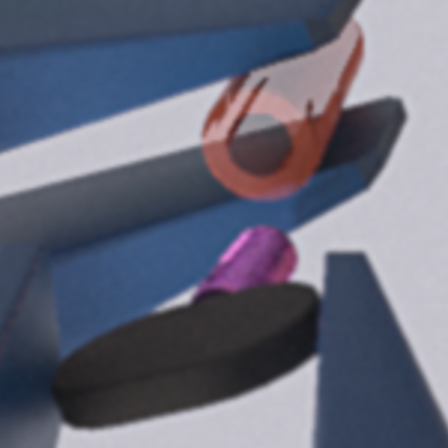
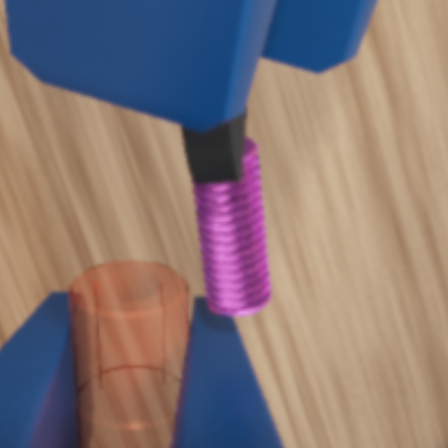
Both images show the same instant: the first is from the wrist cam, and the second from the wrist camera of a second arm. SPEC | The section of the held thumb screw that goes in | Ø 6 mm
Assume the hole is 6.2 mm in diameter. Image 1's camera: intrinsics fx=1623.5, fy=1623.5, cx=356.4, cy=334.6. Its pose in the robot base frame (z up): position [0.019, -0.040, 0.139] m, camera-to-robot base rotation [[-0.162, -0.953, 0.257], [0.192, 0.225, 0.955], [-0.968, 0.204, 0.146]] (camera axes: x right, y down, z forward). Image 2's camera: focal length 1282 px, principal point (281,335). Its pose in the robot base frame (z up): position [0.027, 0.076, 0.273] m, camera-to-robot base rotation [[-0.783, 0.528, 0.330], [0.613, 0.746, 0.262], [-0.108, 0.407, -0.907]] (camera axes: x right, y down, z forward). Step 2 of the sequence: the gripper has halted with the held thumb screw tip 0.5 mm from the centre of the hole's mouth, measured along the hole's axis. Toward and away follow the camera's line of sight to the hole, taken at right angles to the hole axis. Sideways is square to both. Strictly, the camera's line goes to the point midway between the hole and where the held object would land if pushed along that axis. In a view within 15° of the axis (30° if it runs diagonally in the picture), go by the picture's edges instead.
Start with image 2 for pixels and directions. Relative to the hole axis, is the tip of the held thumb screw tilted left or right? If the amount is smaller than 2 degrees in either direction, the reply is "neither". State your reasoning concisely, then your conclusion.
Tip at (239,299)
10 mm back along its center line: (228,201)
If it were straight, that would be at (240,197)
The difference has a component of 12.0 px left
At about 11.71 px/mm, that's 12.0 / 11.71 = 1.0 mm
Its back end leans asin(1.0 / 10) = 6° that way, so its tip points right
=> Right
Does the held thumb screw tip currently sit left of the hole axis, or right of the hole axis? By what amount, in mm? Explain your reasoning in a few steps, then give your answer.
Tip at (239,299), hole at (128,285)
Gap along the axis ≈ 0.5 mm
Pushed straight in, it lands at (239,304)
Its miss has a component of 110.2 px right
Scale that way ≈ 11.05 px/mm
Offset = 110.2 / 11.05 = 10.0 mm
=> 10.0 mm right
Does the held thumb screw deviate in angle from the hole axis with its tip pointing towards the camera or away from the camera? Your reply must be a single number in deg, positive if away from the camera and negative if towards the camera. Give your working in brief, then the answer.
Tip at (239,299)
10 mm back along its center line: (228,201)
If it were straight, that would be at (240,197)
The difference has a component of 2.7 px towards the camera
At about 4.9 px/mm, that's 2.7 / 4.9 = 0.6 mm
Its back end leans asin(0.6 / 10) = 3° that way, so its tip points away from the camera
=> 3
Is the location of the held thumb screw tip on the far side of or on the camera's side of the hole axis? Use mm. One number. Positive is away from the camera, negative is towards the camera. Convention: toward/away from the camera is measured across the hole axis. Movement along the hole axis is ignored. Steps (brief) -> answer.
Image 2: tip at (239,299), hole at (128,285)
Image 1: tip at (269,254), hole at (259,145)
Let g be the gap along the axis, d the offset away from image 2's camera, and s the offset to the right in image 2
s ≈ 10.0 mm
In image 2 it looks -1.7 mm out along the axis: 0.88 g + 0.47 d - 0.02 s = -1.7
In image 1 it looks 8.5 mm out along the axis: 0.41 g - 0.73 d + 0.55 s = 8.5
Solving: g = 0.4 mm, d = -3.9 mm
=> -3.9
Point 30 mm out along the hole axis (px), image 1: (180,290)
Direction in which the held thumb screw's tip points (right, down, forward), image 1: [0.24, -0.39, 0.89]
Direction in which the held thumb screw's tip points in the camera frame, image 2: [0.07, 0.83, 0.56]
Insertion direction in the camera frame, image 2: [-0.03, 0.86, 0.51]
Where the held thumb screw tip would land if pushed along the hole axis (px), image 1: (270,252)
